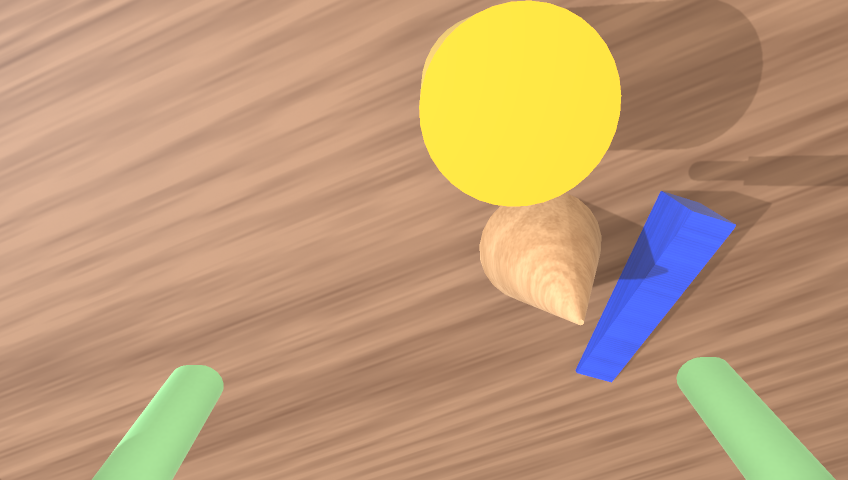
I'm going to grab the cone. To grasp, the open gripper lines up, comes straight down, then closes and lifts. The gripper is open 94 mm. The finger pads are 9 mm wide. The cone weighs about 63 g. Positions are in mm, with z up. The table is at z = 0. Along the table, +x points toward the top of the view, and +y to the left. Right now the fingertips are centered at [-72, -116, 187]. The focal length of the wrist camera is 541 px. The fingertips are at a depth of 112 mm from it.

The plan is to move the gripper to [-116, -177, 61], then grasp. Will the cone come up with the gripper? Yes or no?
Yes

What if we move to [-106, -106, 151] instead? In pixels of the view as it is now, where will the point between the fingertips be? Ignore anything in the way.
[406, 403]
